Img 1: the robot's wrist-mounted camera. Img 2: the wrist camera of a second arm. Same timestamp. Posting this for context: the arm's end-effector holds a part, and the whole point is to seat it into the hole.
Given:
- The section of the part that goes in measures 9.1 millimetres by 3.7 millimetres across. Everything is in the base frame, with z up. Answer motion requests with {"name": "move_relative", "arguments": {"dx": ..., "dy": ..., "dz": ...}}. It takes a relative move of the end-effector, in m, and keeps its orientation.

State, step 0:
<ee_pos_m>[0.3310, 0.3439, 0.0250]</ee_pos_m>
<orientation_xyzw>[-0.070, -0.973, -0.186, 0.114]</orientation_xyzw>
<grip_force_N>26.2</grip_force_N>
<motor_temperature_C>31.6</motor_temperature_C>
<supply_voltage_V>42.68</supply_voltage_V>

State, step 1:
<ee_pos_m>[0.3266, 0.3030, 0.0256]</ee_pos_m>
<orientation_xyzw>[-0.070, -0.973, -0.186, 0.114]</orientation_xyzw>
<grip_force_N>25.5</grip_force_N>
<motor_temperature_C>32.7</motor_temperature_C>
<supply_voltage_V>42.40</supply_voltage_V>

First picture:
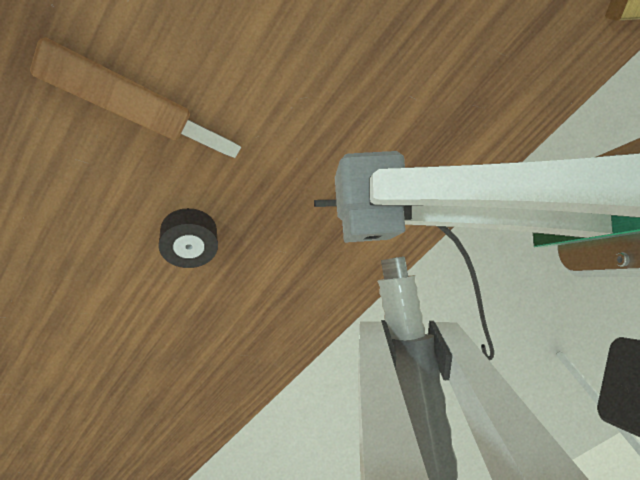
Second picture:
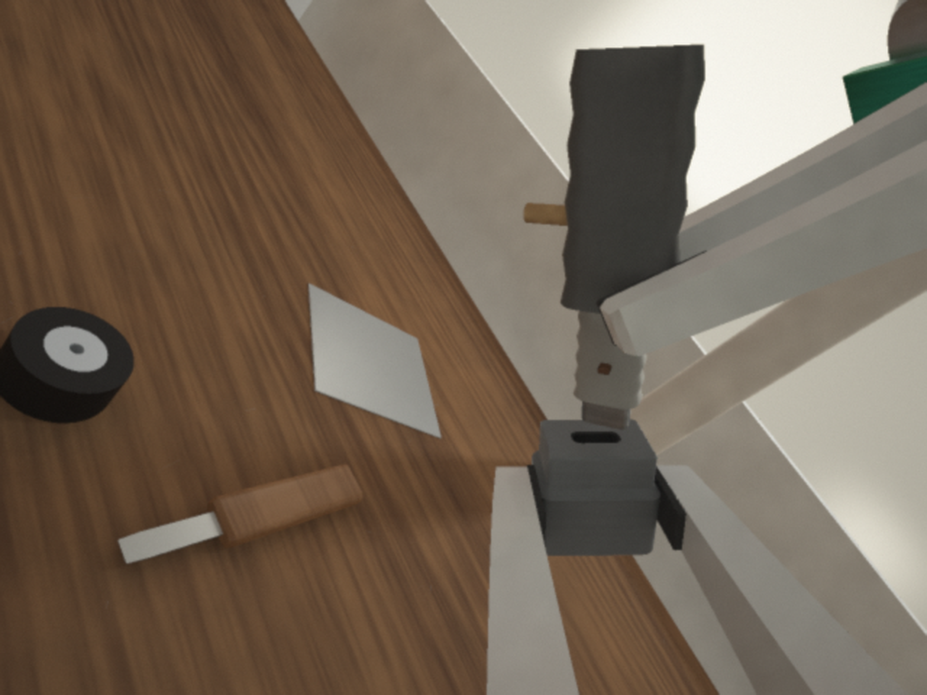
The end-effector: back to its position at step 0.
{"name": "move_relative", "arguments": {"dx": 0.0044, "dy": 0.0409, "dz": -0.0006}}
